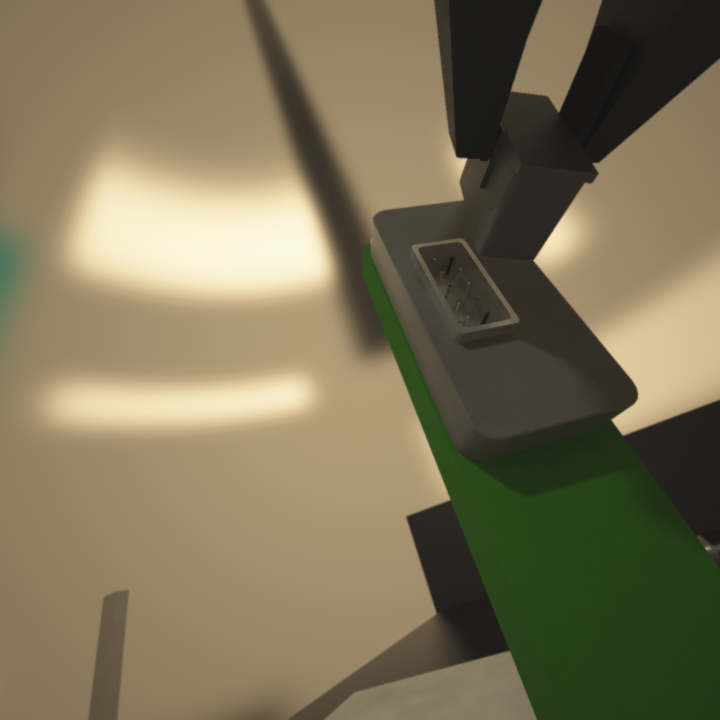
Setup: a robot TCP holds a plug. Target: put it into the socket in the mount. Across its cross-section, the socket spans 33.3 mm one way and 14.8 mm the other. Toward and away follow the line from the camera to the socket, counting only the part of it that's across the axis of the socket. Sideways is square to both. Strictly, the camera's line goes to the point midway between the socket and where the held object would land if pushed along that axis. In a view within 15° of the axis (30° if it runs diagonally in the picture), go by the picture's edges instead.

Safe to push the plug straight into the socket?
Not yet. Tilt the plug's tail end 4 degrees to the left, pivoting on its leading end. Roll it 16 degrees anticlockwise, as seen from its tail end. Shift the plug 2.2 mm to the left and 10.0 mm nearer to the camera. Then guide it straight in.

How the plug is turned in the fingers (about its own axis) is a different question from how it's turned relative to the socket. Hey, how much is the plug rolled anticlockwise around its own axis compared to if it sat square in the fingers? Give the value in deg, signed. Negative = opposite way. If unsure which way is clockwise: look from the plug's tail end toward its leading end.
0

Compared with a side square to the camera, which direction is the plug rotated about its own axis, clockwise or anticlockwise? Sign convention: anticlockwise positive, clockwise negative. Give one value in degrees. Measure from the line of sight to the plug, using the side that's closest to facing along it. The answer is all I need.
25
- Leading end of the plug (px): x=493, y=217
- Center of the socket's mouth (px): x=461, y=280
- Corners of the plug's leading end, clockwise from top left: x=458, y=180, x=506, y=185, x=535, y=262, x=477, y=256
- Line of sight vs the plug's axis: 60 degrees
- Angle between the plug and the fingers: 4 degrees
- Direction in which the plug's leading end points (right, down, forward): [-0.10, 0.54, 0.83]
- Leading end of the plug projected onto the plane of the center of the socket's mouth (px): x=476, y=261
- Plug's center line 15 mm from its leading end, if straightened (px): x=516, y=158
